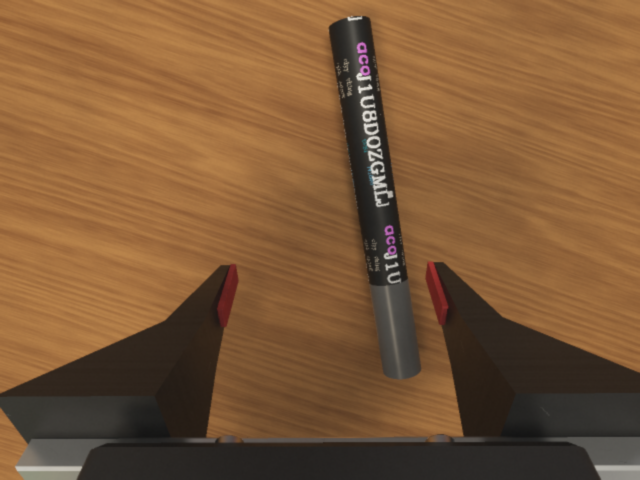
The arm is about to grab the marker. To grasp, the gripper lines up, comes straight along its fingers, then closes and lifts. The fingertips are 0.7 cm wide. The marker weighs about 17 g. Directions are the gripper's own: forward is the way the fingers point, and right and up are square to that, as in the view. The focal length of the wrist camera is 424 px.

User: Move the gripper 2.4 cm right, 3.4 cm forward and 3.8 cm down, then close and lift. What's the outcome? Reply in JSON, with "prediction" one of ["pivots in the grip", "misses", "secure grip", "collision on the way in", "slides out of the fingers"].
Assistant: {"prediction": "secure grip"}

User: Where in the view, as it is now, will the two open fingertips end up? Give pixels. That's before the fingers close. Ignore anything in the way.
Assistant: (321, 292) and (457, 290)

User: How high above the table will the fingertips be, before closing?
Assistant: 0.9 cm

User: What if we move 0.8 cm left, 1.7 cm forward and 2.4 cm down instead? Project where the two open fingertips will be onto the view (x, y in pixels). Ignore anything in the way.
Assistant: (231, 295) and (385, 293)

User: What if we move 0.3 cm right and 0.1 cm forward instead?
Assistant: (247, 269) and (434, 266)

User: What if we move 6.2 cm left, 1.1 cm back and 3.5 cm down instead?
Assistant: (58, 377) and (228, 376)

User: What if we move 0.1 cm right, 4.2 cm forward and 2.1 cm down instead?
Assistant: (263, 246) and (401, 244)

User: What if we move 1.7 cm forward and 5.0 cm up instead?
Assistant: (223, 84) and (434, 79)

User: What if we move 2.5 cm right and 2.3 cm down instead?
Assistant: (322, 326) and (494, 324)

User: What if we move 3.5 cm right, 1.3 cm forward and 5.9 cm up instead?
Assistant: (355, 47) and (588, 41)
